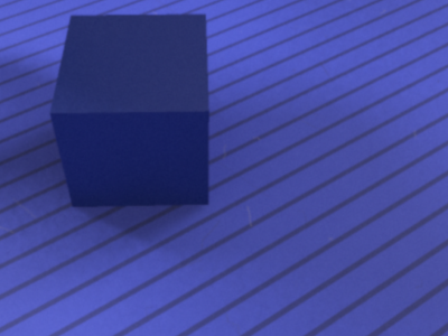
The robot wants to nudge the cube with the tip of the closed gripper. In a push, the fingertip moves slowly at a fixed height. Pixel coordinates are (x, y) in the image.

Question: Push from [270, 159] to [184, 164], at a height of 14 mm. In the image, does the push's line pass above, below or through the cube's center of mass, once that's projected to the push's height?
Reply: Below it

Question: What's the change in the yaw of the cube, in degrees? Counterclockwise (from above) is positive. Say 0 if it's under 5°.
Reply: -22
